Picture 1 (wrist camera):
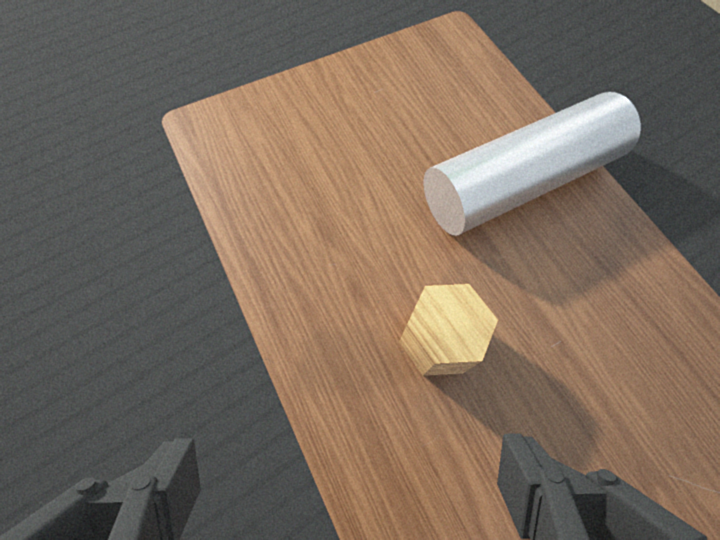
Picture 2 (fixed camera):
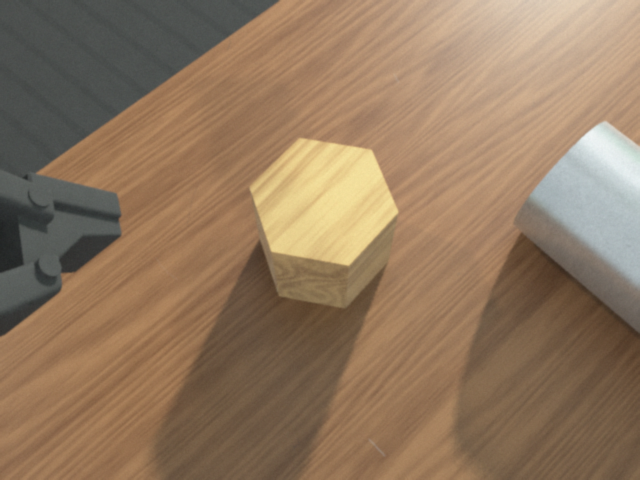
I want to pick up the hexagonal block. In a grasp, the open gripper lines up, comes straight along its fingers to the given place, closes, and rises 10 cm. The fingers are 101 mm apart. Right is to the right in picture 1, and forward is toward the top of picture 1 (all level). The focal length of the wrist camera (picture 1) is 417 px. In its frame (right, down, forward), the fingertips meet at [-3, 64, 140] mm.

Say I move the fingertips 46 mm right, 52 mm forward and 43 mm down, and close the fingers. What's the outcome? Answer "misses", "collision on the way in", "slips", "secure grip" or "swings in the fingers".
secure grip

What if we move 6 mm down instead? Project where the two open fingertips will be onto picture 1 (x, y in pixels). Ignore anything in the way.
[204, 463] and [493, 459]

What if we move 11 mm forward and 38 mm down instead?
[232, 432] and [467, 429]
